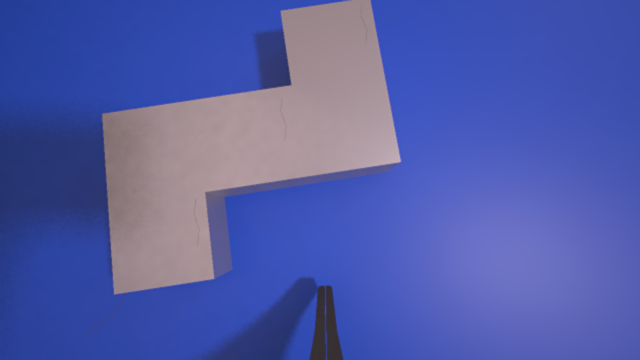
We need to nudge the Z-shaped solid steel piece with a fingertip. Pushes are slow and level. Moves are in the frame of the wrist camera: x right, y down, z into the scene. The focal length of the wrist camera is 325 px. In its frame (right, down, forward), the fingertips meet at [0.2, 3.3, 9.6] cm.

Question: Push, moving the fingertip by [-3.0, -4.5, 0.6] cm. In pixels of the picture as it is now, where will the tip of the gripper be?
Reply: [229, 139]

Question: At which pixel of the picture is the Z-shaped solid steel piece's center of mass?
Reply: [255, 145]

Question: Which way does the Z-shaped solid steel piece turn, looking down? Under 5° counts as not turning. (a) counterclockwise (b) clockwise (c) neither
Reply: b

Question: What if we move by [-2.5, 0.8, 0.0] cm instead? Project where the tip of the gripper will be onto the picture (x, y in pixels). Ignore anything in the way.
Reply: [239, 315]
